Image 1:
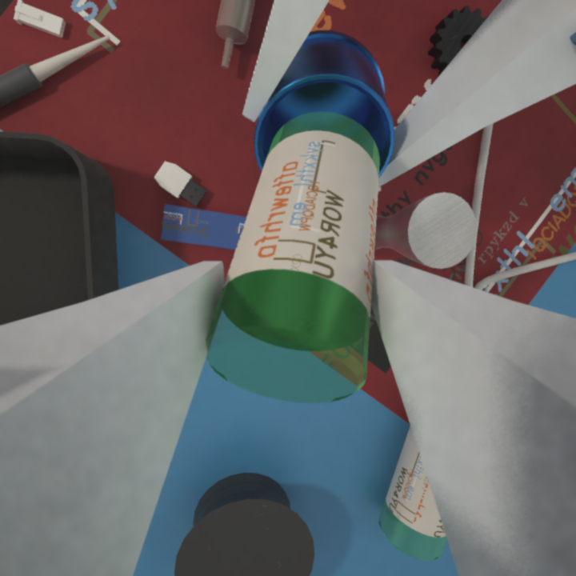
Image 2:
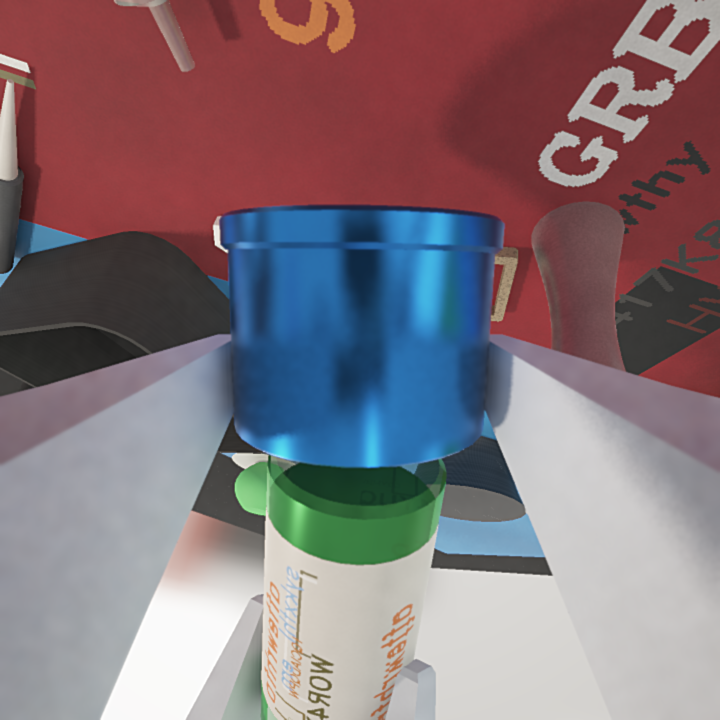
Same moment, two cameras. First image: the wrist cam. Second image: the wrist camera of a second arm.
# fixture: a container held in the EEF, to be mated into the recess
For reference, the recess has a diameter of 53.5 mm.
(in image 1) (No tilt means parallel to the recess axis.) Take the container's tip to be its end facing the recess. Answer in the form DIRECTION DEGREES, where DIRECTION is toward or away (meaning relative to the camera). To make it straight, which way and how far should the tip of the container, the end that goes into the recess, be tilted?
away 4
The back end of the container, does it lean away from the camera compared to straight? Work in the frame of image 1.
Yes
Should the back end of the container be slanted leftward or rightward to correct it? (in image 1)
It should be slanted rightward.
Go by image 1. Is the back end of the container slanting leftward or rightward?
It slants leftward.
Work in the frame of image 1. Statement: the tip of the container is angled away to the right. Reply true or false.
true
